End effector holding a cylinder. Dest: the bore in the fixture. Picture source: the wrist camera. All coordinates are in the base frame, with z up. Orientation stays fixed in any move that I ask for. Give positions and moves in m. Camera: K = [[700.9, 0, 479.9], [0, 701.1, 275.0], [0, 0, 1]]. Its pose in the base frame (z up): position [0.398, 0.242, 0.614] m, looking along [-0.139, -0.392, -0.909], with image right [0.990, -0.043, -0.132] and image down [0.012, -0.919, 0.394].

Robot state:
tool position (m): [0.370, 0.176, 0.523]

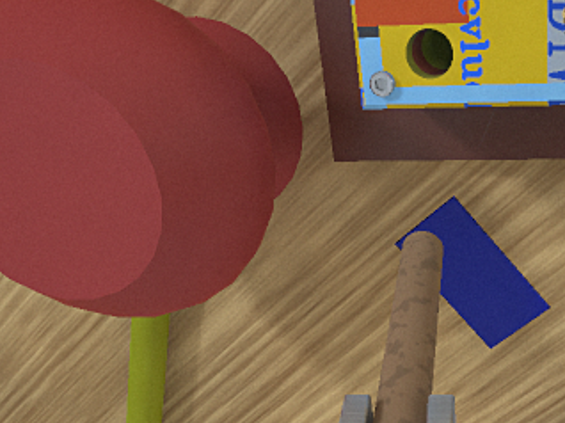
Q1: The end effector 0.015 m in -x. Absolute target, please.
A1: [0.355, 0.176, 0.523]
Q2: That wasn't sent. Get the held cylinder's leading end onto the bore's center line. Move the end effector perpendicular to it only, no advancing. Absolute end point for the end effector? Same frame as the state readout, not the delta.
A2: [0.372, 0.215, 0.523]
